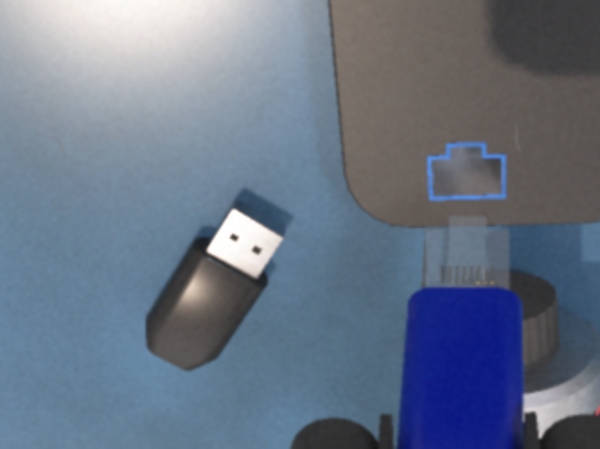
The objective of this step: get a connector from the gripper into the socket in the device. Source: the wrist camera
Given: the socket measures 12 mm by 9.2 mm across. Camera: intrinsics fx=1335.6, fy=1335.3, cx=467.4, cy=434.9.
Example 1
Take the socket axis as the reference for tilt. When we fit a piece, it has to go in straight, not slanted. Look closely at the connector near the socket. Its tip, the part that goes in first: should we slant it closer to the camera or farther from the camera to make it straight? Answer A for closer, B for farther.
B
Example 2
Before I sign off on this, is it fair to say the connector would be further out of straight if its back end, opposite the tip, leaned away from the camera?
Yes
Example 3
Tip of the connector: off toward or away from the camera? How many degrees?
Toward, 11°
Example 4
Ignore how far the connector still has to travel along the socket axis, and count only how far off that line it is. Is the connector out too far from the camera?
No
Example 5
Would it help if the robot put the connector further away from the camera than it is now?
Yes
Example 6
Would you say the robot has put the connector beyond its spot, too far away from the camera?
No
